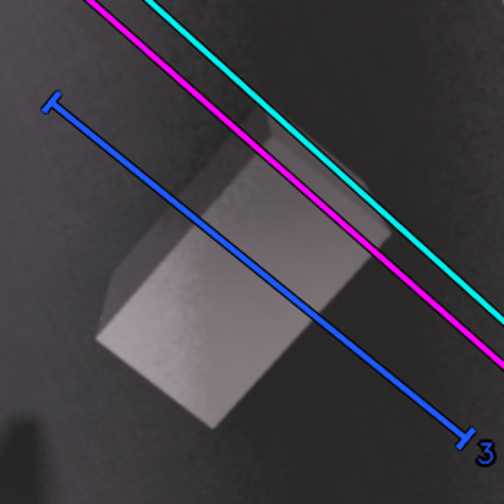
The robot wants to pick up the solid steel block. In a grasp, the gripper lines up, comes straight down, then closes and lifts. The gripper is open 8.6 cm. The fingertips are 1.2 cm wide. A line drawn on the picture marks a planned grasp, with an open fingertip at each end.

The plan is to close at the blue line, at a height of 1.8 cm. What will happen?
It's held firmly, and lifts cleanly.
